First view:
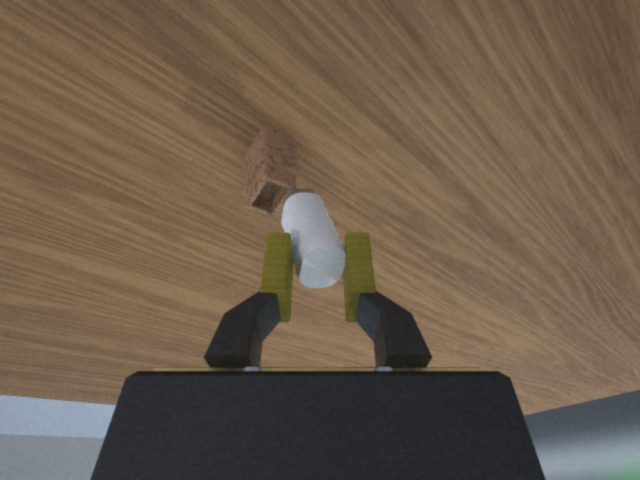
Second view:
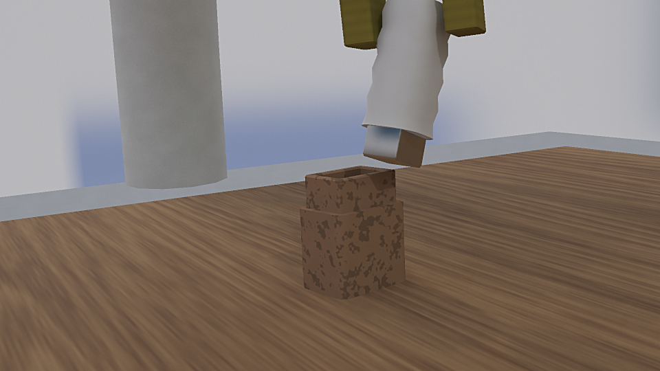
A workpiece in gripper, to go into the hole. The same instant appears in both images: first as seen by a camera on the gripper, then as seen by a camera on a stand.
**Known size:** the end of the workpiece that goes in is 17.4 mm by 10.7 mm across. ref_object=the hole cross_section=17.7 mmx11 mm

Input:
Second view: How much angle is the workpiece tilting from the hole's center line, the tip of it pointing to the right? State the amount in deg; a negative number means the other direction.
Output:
-12
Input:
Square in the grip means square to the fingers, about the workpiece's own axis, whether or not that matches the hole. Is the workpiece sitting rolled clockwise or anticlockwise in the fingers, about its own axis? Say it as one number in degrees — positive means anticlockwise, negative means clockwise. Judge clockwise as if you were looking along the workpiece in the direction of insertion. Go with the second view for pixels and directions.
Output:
-11
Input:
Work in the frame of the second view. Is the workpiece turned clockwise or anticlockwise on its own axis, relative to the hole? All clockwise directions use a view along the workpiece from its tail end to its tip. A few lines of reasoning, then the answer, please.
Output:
Across its tip, its midline runs from [376, 159] to [408, 164]
Matched to the hole, that would run from [379, 160] to [405, 163]
So it's rolled about 18° anticlockwise
=> anticlockwise
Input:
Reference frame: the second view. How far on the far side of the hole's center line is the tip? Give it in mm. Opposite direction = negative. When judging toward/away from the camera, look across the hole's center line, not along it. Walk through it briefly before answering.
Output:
The second view: tip at [392, 162], hole at [350, 172]
The first view: tip at [298, 204], hole at [270, 198]
Let g be the gap along the axis, d the offset away from the second view's camera, and s the offset to the right in the second view
s ≈ 12.1 mm
In the second view it looks 2.4 mm out along the axis: 0.99 g + 0.15 d = 2.4
In the first view it looks 2.6 mm out along the axis: 0.71 g - 0.66 d - 0.25 s = 2.6
Solving: g = 3.2 mm, d = -5.1 mm
=> -5.1
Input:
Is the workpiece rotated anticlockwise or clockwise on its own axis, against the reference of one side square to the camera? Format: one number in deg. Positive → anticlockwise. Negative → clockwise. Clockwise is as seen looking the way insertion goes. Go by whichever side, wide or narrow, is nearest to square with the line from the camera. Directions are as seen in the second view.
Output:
-26
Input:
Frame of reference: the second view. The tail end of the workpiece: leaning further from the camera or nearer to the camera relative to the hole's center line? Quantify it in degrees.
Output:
12 deg further
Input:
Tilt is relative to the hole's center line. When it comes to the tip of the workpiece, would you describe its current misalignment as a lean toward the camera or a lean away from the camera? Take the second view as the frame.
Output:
Toward
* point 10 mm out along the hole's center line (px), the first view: [270, 214]
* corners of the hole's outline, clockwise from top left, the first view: [267, 181], [289, 189], [272, 213], [251, 206]
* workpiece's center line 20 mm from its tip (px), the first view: [308, 229]
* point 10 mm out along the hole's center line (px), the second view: [348, 138]
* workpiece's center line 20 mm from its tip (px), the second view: [404, 92]
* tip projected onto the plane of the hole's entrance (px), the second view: [392, 173]
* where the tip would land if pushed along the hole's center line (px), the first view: [298, 199]
